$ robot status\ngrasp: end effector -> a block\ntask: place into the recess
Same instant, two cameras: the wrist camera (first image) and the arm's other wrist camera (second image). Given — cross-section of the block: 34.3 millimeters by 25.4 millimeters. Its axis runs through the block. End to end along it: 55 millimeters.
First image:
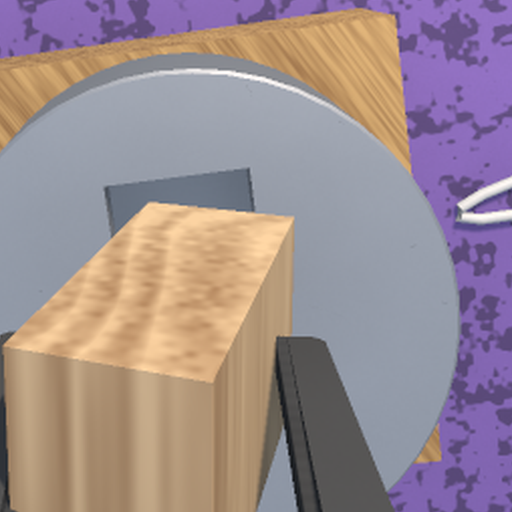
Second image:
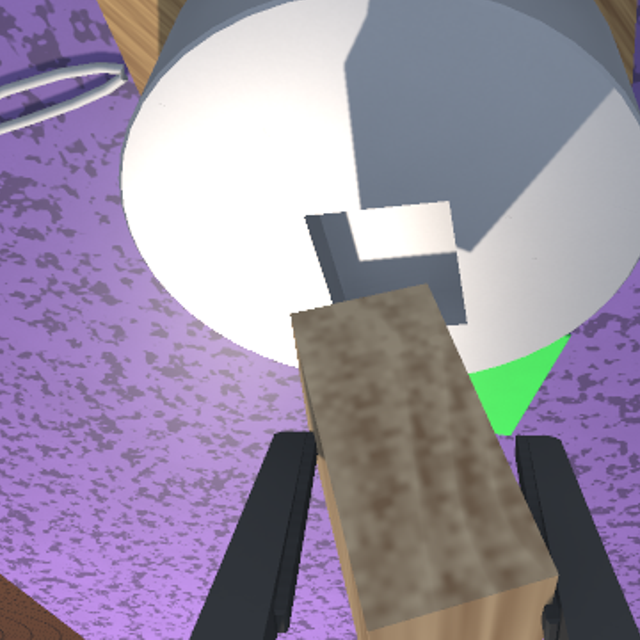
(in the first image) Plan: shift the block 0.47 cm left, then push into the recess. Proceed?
Not yet. Tilt the block's rear end 18 degrees right, pivoting on its tip. Turn it 8 degrees counterclockwise, as seen from its rear end. Then make that move, and slide it straight in.
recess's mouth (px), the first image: x=188, y=269
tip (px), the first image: x=219, y=303
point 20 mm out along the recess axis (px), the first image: x=192, y=308
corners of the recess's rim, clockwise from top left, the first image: x=103, y=186, x=249, y=167, x=273, y=350, x=130, y=367
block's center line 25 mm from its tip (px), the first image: x=178, y=373
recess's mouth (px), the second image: x=390, y=273
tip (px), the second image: x=364, y=359
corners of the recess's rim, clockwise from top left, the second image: x=303, y=215, x=449, y=201, x=467, y=324, x=342, y=333
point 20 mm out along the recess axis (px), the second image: x=387, y=350
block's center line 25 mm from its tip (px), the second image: x=400, y=471
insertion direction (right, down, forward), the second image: [0.04, -0.68, 0.73]
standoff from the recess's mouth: 2.12 cm
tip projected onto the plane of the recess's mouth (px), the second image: x=369, y=277
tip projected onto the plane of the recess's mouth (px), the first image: x=212, y=262

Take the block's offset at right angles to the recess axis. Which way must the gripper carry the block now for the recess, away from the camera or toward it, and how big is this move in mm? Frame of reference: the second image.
Toward the camera, 1.8 mm.

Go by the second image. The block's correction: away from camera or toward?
Toward the camera.
